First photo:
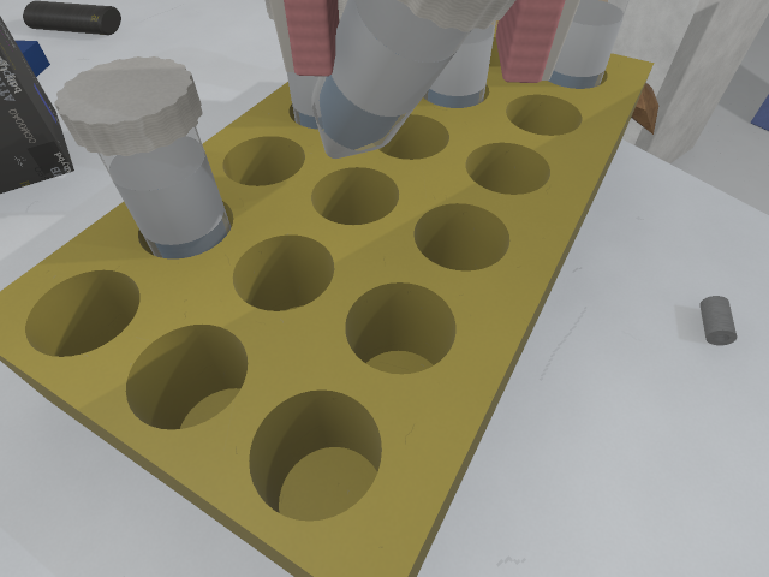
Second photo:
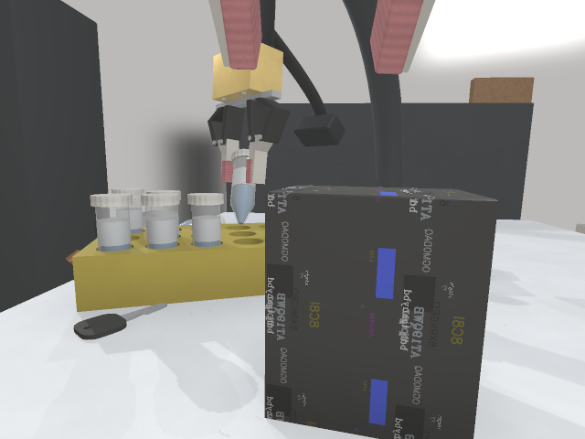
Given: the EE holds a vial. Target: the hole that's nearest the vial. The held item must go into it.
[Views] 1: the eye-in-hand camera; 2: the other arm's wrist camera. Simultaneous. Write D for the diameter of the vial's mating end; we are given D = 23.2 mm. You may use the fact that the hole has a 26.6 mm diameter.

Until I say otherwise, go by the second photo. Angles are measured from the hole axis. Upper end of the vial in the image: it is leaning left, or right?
right
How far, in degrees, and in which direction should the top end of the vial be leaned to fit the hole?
4° to the left
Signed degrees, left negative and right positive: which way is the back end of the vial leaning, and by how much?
+4°
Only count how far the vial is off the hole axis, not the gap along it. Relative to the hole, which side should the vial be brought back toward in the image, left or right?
Right
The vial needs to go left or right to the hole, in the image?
Right
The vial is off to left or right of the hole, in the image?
Left
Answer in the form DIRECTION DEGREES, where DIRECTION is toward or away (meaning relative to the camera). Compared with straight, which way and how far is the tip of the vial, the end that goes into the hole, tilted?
toward 32
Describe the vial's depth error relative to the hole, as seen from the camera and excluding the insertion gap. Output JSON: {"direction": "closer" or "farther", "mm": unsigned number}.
{"direction": "closer", "mm": 8.8}
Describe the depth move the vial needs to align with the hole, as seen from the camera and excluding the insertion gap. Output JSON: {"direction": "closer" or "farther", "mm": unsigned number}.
{"direction": "farther", "mm": 8.8}
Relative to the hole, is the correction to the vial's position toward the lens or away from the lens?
Away from the lens
